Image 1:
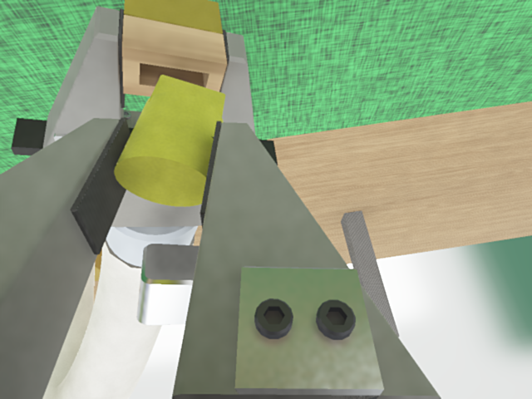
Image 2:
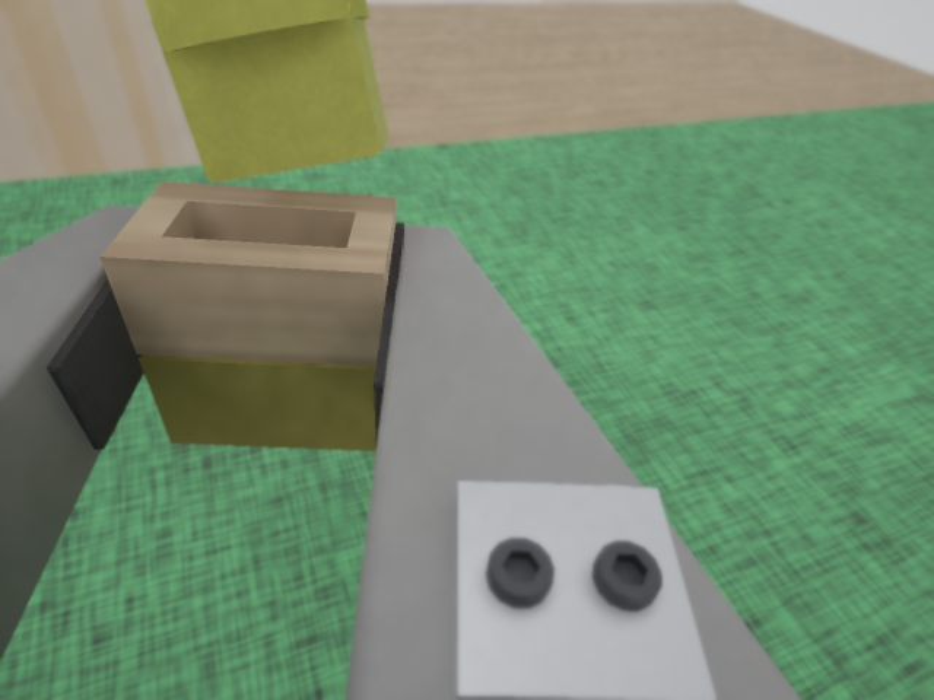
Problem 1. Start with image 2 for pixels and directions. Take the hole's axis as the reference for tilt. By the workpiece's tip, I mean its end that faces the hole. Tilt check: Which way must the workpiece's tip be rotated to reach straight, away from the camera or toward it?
The tip must be rotated 18° away from the camera.

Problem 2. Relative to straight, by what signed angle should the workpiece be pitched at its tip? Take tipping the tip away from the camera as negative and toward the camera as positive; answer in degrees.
-18°

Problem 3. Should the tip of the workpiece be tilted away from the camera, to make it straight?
Yes

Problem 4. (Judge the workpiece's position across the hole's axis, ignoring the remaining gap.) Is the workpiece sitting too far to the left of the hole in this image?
No

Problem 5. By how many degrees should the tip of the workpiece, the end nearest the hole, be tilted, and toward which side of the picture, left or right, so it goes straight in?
9° to the left

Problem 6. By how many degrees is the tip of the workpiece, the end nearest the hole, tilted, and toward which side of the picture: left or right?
9° to the right
